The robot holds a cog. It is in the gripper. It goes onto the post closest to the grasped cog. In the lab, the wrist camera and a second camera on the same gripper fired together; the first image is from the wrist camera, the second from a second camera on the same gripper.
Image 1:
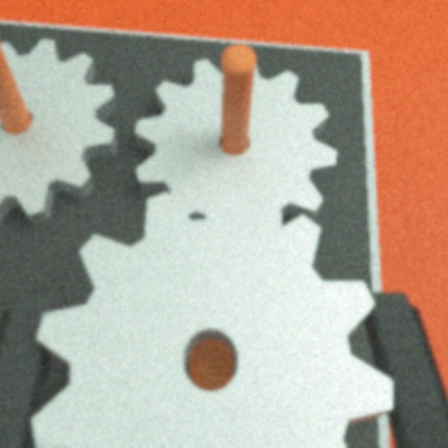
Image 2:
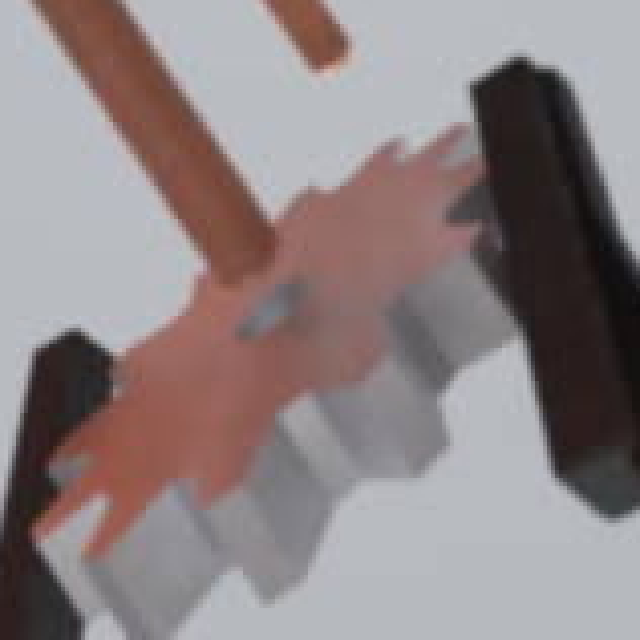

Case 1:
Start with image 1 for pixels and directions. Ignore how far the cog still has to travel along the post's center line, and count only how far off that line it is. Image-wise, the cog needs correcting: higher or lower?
Higher
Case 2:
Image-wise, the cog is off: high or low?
Low
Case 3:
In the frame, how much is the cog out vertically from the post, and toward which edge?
2 mm, toward the bottom edge
